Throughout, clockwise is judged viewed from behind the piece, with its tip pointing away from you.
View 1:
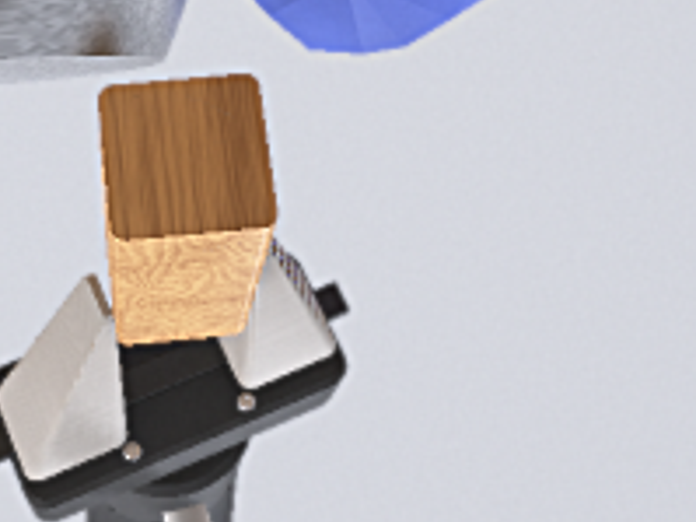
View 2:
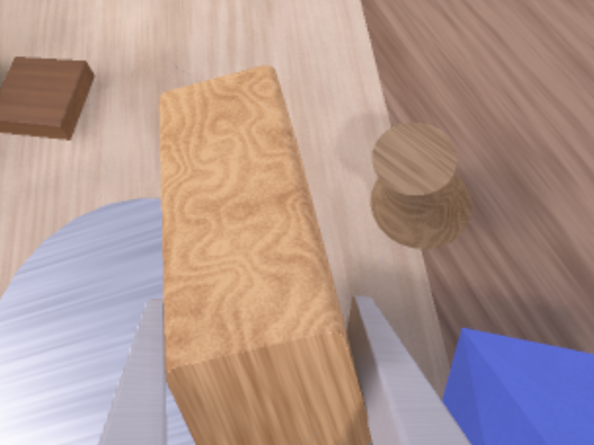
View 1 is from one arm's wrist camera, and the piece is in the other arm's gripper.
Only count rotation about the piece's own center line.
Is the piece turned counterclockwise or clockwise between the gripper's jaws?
Counterclockwise

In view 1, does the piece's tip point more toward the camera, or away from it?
Toward
